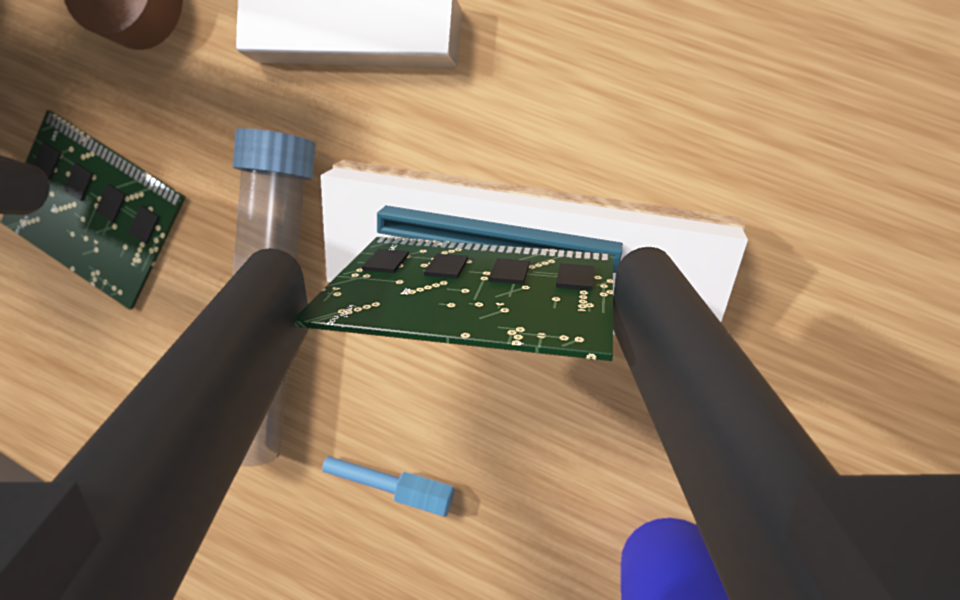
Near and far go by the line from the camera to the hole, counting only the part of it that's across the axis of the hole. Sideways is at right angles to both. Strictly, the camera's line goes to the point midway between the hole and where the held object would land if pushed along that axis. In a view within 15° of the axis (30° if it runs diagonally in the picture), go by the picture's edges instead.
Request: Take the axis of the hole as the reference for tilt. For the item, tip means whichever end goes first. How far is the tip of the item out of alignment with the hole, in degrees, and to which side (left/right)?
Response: 2 degrees, left

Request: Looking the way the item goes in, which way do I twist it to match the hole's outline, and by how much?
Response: Clockwise, 5°
